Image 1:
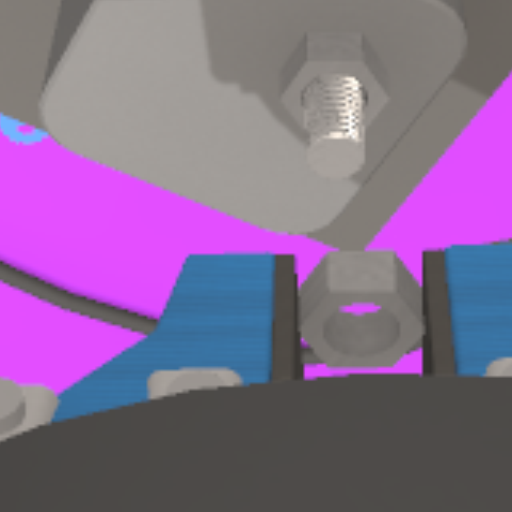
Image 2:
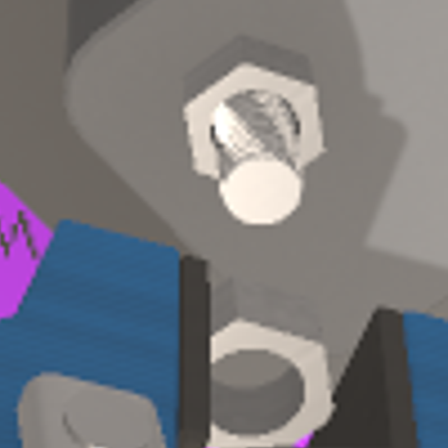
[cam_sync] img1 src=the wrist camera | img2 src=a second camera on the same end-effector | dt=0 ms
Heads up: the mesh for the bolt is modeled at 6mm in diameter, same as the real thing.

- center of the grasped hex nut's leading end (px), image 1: [360, 287]
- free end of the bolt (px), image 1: [335, 157]
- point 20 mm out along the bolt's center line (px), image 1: [338, 310]
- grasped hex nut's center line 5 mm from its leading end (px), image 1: [361, 330]
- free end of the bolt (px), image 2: [262, 191]
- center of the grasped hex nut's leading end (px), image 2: [246, 345]
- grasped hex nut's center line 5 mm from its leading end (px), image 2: [250, 392]
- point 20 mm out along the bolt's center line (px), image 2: [282, 357]
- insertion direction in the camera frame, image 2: [-0.07, -0.58, 0.81]
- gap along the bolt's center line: 0.0182 m
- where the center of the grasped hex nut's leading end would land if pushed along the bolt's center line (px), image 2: [231, 195]
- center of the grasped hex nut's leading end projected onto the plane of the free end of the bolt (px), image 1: [355, 149]

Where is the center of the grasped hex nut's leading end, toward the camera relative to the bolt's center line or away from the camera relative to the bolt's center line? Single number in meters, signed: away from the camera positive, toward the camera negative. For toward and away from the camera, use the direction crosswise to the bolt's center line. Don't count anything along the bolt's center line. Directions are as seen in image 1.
-0.0010

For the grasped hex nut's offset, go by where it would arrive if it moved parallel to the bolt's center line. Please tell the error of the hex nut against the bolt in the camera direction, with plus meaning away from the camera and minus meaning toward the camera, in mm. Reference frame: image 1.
-1.0 mm

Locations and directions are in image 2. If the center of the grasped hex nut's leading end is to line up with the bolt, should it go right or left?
right

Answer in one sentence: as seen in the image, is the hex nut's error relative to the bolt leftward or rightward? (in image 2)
Its error is leftward.
